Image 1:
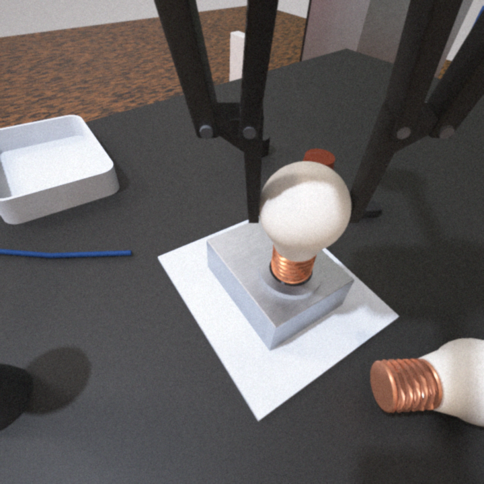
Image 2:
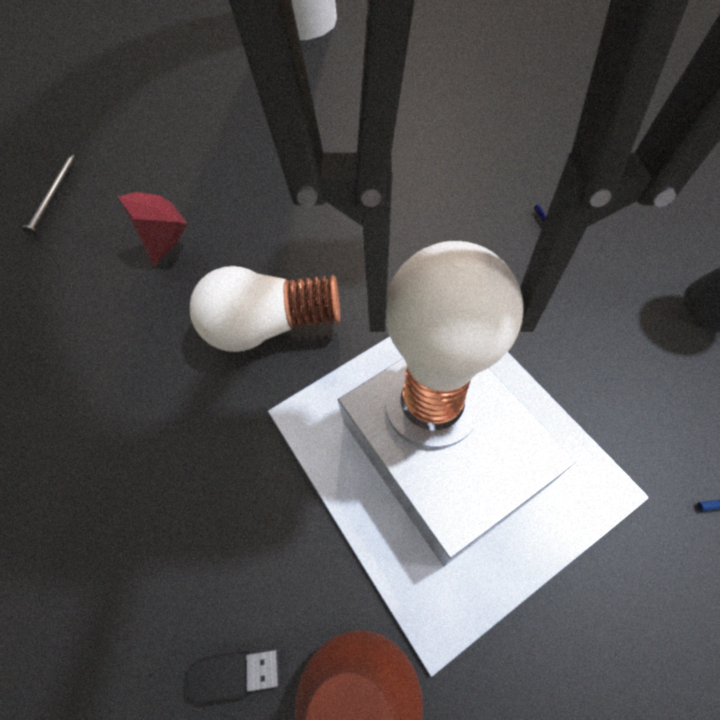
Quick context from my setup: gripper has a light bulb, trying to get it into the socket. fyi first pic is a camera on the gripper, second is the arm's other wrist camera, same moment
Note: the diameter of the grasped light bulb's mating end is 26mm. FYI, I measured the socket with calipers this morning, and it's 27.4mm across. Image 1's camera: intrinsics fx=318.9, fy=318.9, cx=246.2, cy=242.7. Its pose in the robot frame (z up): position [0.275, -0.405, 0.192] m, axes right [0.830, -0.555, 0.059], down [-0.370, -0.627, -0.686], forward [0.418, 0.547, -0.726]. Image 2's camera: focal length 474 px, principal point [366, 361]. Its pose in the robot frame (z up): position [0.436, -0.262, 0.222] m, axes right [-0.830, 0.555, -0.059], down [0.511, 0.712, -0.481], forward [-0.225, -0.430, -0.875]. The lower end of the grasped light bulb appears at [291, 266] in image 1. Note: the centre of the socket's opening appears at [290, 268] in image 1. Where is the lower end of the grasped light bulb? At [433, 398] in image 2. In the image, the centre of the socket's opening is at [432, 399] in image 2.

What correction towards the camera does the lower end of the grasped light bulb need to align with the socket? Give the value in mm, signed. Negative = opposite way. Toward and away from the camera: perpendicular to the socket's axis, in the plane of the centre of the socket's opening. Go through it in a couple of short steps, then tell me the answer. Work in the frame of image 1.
Image 1: leading end at [291, 266], socket at [290, 268]
Image 2: leading end at [433, 398], socket at [432, 399]
Let g be the gap along the axis, d the offset away from image 1's camera, and s the offset to the right in image 1
s ≈ -0.1 mm
In image 1 it looks 1.2 mm out along the axis: 0.65 g + 0.76 d = 1.2
In image 2 it looks 0.7 mm out along the axis: 0.42 g - 0.91 d + 0.08 s = 0.7
Solving: g = 1.8 mm, d = 0.0 mm
=> 0.0
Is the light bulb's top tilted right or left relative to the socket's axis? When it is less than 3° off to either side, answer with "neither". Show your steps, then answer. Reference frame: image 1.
Leading end at [291, 266]
50 mm back along its center line: [302, 213]
If it were straight, that would be at [306, 204]
The difference has a component of 2.1 px left
At about 2.01 px/mm, that's 2.1 / 2.01 = 1.0 mm
Its top leans asin(1.0 / 50) = 1° that way, so its leading end points right
=> neither
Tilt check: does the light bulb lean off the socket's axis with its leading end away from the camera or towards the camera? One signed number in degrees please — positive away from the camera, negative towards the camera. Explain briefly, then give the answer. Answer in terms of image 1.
Leading end at [291, 266]
50 mm back along its center line: [302, 213]
If it were straight, that would be at [306, 204]
The difference has a component of 8.7 px towards the camera
At about 1.26 px/mm, that's 8.7 / 1.26 = 6.9 mm
Its top leans asin(6.9 / 50) = 8° that way, so its leading end points away from the camera
=> 8
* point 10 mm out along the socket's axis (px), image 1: [293, 258]
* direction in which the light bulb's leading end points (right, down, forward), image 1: [0.00, 0.59, 0.81]
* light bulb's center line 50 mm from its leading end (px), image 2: [450, 319]
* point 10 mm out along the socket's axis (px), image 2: [434, 389]
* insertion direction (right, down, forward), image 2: [0.06, 0.48, 0.87]
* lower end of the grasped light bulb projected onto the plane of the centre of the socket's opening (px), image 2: [433, 399]
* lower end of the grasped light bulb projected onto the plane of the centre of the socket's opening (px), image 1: [290, 268]
